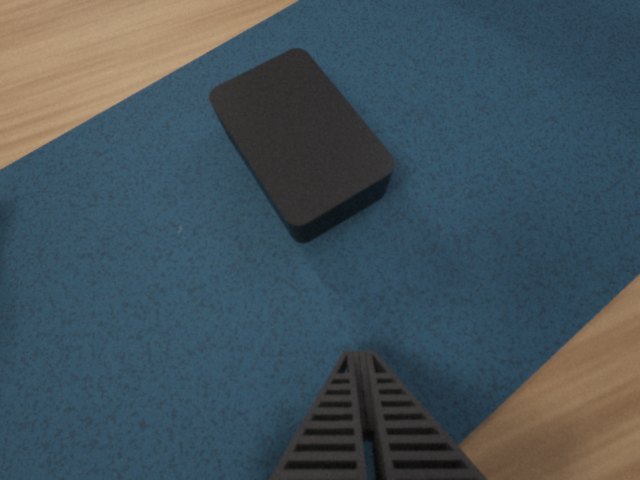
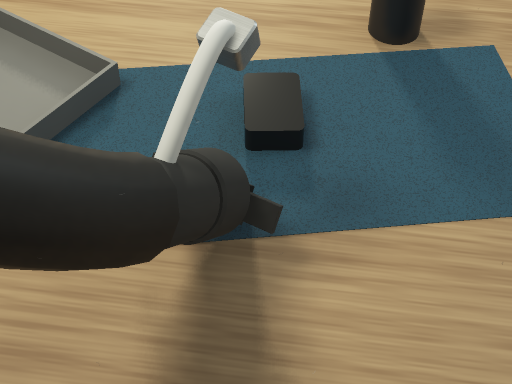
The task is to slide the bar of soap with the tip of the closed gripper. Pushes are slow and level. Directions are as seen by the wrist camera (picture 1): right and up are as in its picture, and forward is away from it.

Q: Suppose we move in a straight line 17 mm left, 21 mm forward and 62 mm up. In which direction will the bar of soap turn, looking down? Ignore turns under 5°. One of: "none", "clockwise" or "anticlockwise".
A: none
